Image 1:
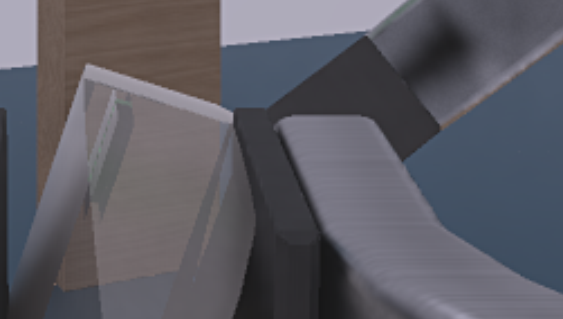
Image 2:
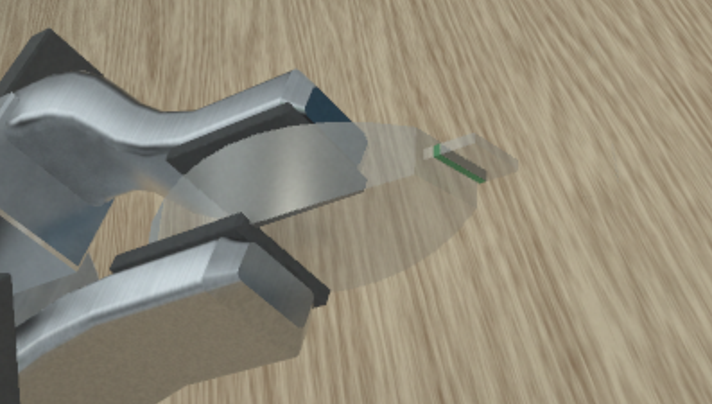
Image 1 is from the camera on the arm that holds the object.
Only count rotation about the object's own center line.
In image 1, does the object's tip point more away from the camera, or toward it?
away
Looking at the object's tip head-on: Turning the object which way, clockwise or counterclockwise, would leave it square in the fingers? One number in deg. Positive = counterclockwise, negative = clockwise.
-18
